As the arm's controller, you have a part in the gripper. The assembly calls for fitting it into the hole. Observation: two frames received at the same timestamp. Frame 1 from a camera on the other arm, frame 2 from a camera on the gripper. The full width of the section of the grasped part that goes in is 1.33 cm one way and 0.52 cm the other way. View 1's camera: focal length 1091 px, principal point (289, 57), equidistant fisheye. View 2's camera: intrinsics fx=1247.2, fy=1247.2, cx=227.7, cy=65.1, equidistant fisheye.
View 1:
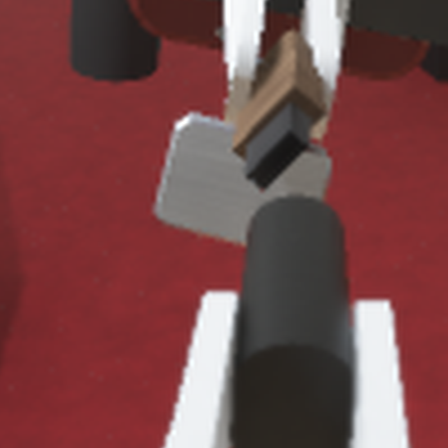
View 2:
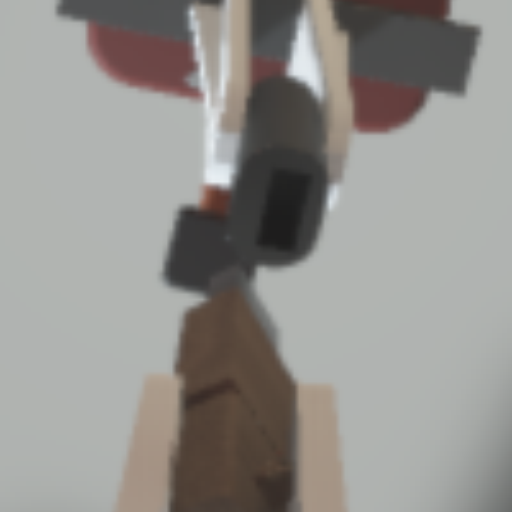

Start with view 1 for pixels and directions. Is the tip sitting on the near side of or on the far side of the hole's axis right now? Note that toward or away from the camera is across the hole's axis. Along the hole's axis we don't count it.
near side

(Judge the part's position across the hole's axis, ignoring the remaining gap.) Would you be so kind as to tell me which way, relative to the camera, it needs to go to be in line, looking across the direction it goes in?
Away from the camera

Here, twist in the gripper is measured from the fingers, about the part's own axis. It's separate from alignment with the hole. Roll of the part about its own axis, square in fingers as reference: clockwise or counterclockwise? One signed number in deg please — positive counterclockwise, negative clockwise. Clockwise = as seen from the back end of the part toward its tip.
31

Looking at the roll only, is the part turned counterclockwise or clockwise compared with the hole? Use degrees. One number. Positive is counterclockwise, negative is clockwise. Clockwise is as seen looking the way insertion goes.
40

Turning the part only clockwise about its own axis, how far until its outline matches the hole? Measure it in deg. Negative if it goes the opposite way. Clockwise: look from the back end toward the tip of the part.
40
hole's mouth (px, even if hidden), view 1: (301, 256)
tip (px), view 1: (277, 161)
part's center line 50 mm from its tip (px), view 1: (281, 80)
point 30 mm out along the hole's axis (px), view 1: (301, 186)
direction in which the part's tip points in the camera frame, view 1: [-0.01, 0.29, -0.96]
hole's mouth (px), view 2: (283, 210)
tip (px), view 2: (244, 302)
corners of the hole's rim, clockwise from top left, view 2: (273, 167), (312, 175), (294, 253), (255, 245)
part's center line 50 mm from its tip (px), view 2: (234, 477)
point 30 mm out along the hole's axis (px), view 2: (284, 282)
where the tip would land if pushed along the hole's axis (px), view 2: (248, 240)
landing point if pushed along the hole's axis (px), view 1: (273, 218)

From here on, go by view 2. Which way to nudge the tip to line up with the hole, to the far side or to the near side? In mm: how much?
near side, 6 mm

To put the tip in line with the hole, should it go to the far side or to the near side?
near side
